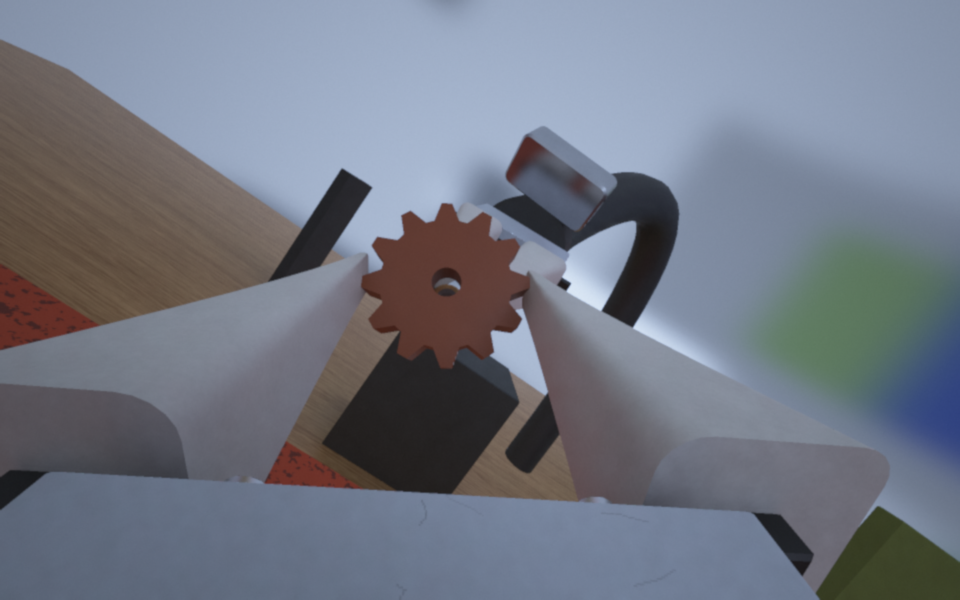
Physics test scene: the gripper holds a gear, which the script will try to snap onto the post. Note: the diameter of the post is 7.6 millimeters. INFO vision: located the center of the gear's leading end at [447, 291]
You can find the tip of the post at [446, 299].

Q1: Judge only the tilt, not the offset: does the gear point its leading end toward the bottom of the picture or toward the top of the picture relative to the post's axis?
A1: Down
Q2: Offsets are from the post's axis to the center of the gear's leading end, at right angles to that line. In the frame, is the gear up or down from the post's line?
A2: It's up from the line in the frame.
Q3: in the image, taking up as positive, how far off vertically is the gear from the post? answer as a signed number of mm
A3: +2 mm
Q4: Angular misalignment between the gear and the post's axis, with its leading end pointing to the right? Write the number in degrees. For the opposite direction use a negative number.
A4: 1
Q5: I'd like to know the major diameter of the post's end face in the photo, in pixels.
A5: 13
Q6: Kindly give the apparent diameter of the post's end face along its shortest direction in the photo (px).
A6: 13
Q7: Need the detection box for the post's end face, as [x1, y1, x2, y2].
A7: [440, 292, 453, 305]
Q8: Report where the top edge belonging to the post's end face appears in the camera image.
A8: [446, 292]
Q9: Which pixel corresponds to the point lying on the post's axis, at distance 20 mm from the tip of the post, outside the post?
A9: [447, 296]
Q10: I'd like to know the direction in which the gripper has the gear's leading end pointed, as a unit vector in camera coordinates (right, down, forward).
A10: [-0.06, 0.19, 0.98]
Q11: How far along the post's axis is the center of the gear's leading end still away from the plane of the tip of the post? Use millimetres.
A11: Can't tell exactly from nearly end-on: roughly 0 to 9 mm. A look from the side would help.
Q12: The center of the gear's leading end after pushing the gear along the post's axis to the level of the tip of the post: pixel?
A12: [447, 291]
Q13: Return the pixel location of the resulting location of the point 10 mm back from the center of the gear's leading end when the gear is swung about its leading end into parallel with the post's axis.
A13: [447, 289]
